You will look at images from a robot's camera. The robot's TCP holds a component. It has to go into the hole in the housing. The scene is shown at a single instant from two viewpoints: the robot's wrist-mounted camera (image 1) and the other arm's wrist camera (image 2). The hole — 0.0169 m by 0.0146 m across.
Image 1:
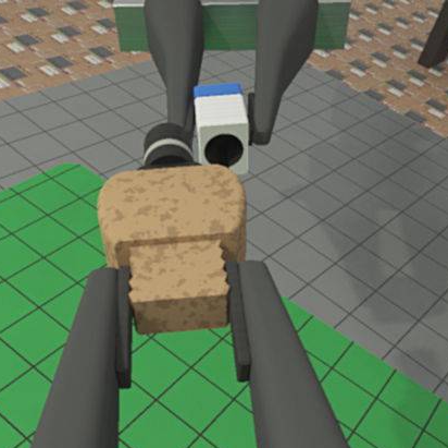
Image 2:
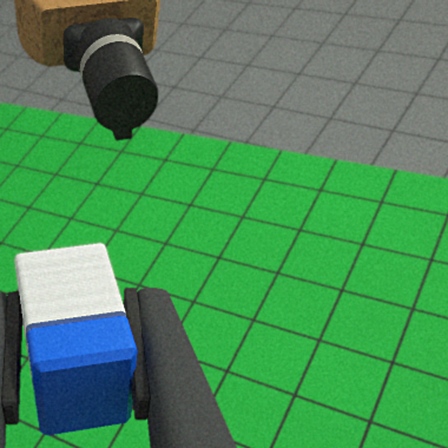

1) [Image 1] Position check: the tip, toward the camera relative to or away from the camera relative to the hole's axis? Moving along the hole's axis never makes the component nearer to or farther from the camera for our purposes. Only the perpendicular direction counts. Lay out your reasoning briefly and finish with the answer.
Image 1: tip at [167, 144], hole at [223, 151]
Image 2: tip at [126, 104], hole at [61, 288]
Let g be the gap along the axis, d the offset away from image 1's camera, and s the offset to the right in image 1
s ≈ -18.1 mm
In image 1 it looks -4.7 mm out along the axis: 0.57 g + 0.82 d + 0.06 s = -4.7
In image 2 it looks 34.4 mm out along the axis: 0.71 g - 0.69 d + 0.11 s = 34.4
Solving: g = 28.0 mm, d = -23.9 mm
=> toward
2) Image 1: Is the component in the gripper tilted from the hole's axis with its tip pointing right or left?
left
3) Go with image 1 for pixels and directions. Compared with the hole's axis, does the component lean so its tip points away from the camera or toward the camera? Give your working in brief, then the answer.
If it were straight, the component would be seen about 33° from end-on
It's seen about 26° from end-on
Its rear end leans 33 - 26 = 7° toward the camera, so its tip points away from the camera
=> away
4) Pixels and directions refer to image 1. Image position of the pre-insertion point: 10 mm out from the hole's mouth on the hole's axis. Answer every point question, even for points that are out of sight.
[226, 167]
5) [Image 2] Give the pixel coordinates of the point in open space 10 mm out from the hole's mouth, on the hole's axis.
[54, 256]
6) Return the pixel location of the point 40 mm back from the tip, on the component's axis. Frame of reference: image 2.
[87, 3]
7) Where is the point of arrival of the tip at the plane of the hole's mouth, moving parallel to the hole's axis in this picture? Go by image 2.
[161, 183]
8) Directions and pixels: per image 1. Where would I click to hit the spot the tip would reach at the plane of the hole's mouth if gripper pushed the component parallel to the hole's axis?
[165, 95]
